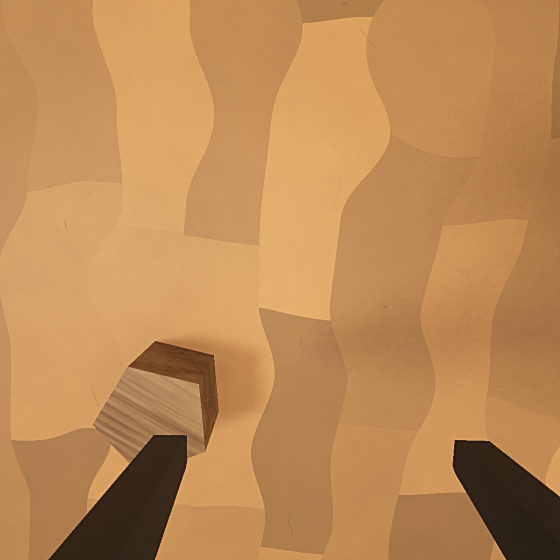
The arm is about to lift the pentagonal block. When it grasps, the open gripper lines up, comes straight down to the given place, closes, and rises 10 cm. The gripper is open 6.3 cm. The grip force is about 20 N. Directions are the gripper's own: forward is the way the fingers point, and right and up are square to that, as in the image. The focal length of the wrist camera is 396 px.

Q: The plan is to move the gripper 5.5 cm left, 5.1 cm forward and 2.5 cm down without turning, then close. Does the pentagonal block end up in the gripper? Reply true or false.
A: true
